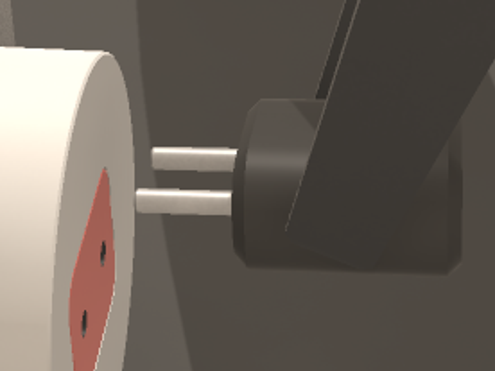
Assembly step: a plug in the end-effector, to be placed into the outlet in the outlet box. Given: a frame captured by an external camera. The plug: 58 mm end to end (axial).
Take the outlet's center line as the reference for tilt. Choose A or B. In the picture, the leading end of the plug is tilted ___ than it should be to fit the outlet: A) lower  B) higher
A
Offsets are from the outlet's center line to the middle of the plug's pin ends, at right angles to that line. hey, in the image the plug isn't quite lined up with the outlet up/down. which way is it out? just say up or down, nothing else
up
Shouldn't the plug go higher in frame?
No
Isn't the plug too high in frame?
Yes
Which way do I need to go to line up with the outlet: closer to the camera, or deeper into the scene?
Closer to the camera.
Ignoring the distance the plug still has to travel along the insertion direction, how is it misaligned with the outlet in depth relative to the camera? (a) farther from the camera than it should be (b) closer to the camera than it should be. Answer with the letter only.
a
